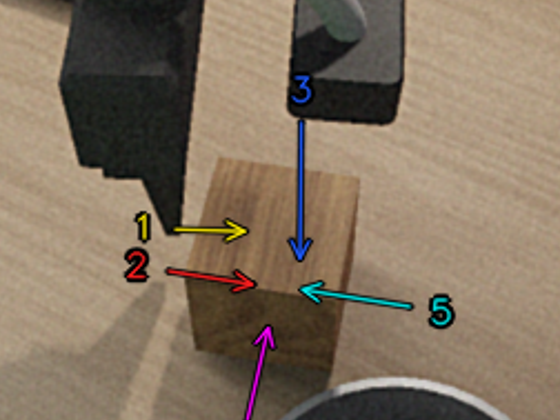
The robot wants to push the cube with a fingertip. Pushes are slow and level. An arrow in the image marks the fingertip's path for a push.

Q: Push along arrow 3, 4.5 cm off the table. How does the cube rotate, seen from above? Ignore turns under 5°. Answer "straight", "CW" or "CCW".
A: CW
